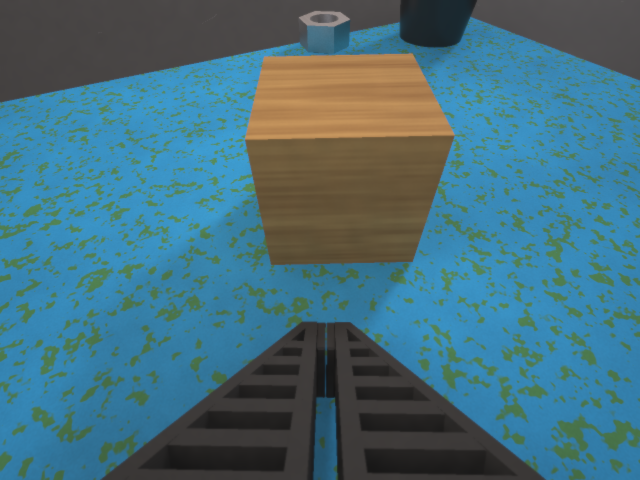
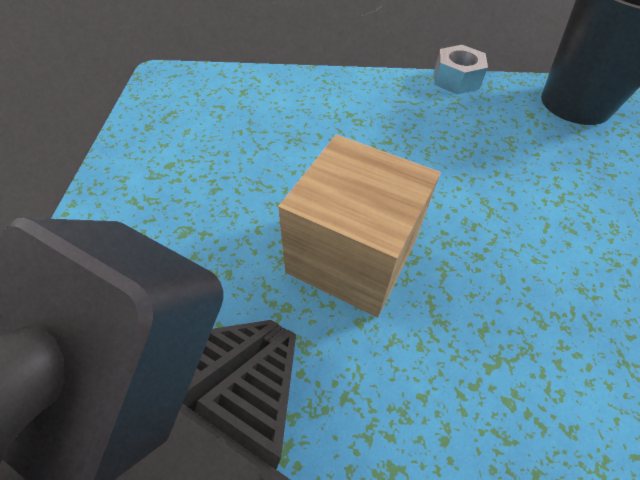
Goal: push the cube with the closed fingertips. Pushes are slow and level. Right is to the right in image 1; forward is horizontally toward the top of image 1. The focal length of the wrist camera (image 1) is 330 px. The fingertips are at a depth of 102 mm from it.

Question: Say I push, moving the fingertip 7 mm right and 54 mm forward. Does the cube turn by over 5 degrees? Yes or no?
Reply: No
